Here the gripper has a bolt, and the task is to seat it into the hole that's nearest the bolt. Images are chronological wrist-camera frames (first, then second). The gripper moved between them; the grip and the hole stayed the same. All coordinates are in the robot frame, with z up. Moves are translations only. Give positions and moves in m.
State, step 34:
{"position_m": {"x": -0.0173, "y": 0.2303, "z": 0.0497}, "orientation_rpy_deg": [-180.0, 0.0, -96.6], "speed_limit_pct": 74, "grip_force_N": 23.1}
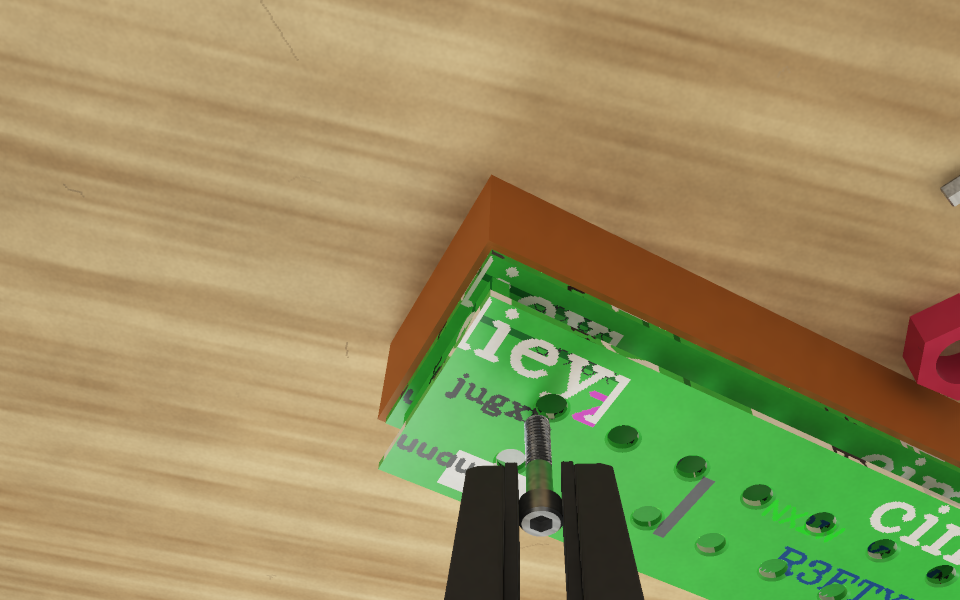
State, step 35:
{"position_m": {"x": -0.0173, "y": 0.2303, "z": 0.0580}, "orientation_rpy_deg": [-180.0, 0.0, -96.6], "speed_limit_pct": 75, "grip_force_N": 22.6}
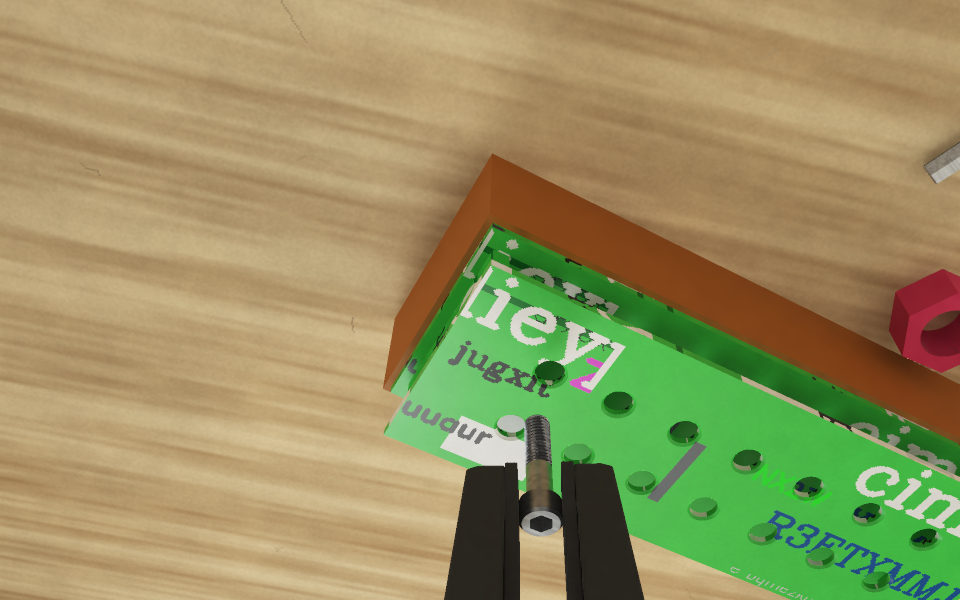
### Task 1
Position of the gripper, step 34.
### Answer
{"x": -0.0173, "y": 0.2303, "z": 0.0497}
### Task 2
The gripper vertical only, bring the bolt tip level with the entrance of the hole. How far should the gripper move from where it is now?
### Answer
{"x": 0.0000, "y": 0.0000, "z": -0.0100}
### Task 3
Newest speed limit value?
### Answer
75%
